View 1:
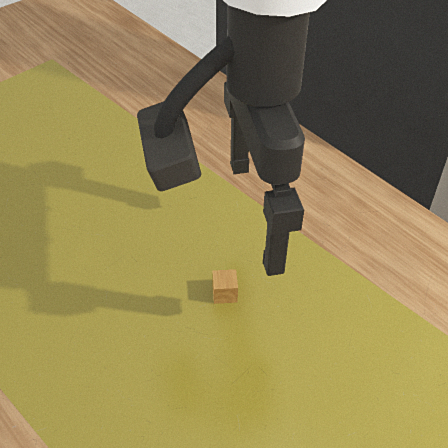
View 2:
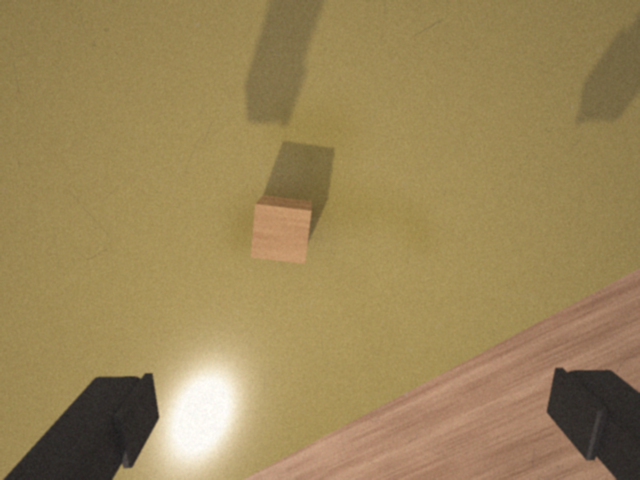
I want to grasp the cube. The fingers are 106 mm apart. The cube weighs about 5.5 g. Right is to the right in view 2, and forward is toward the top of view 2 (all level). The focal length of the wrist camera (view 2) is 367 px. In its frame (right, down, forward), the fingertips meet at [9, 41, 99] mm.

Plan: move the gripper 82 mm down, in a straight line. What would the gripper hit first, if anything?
The table

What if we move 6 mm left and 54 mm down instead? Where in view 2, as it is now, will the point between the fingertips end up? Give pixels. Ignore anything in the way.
[325, 302]

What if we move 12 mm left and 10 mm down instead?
[311, 369]
